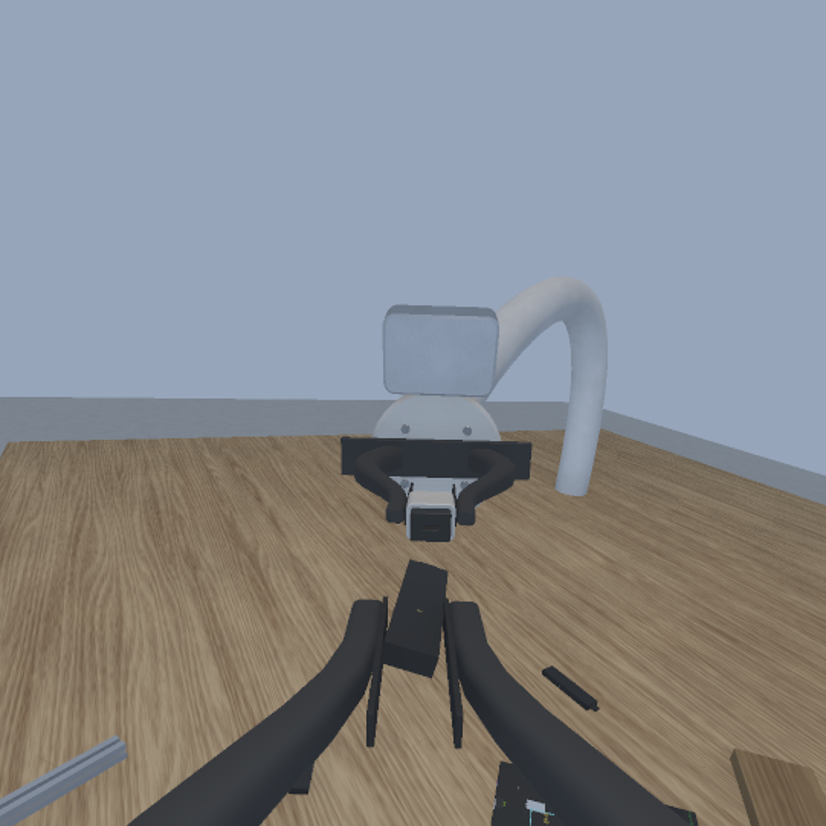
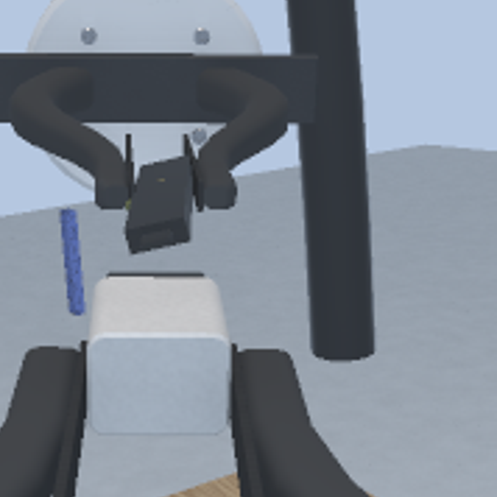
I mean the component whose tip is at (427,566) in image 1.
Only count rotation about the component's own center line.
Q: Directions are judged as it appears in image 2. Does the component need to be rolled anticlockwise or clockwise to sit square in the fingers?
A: clockwise

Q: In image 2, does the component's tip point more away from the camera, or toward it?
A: toward

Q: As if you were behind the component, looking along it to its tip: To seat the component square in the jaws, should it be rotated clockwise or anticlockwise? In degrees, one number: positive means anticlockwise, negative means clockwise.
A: 15
